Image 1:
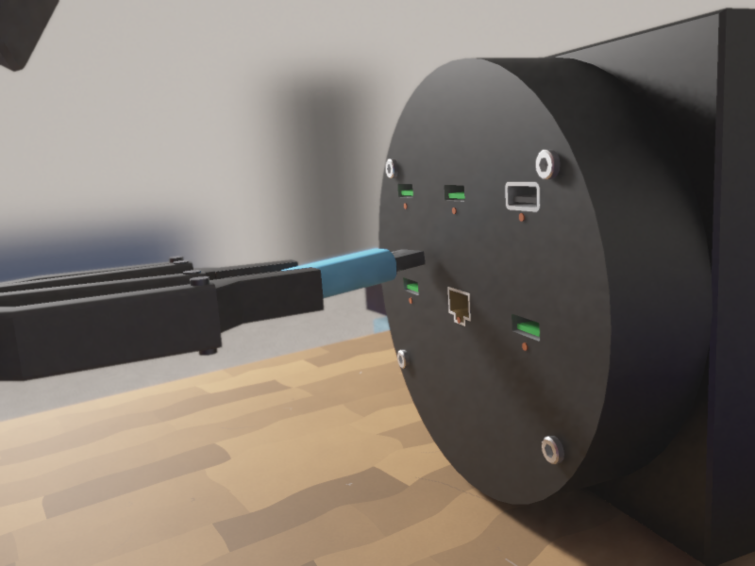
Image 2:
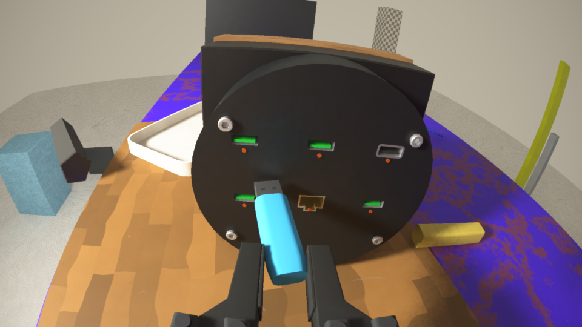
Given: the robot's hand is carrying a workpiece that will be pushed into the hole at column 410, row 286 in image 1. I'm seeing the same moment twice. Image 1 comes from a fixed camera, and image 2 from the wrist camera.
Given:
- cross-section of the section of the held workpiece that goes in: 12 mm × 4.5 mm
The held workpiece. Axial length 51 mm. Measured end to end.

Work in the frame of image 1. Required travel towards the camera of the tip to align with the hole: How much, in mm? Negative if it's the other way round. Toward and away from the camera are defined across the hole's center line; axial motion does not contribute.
-13.4

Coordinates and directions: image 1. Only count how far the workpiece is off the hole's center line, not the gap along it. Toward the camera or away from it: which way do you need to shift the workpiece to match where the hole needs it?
Away

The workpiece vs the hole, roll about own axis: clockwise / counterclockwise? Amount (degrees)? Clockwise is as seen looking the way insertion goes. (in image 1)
1° counterclockwise

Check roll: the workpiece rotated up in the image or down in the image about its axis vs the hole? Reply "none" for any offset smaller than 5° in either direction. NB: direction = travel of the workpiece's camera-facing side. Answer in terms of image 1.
none

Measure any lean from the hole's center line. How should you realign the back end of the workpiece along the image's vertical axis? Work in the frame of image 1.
Tilt it up

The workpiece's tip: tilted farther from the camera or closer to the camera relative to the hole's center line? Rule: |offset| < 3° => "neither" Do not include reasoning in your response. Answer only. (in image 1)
farther
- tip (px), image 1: [413, 256]
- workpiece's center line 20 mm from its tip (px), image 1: [363, 269]
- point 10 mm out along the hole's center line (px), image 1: [384, 289]
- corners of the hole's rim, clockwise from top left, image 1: [403, 277], [417, 282], [418, 295], [403, 290]
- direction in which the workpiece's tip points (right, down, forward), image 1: [0.82, -0.22, 0.53]
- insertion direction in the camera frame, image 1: [0.92, -0.13, 0.36]
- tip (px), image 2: [266, 184]
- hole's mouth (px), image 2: [244, 197]
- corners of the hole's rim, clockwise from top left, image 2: [232, 193], [256, 195], [256, 202], [233, 200]
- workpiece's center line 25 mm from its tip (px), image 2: [276, 223]
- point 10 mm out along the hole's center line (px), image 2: [242, 210]
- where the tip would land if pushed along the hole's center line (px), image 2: [267, 180]
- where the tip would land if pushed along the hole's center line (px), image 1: [422, 255]

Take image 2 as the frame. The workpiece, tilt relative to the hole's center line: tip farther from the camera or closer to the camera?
closer

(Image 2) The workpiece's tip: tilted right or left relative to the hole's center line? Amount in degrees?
12° left

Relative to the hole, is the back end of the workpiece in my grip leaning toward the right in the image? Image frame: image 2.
Yes
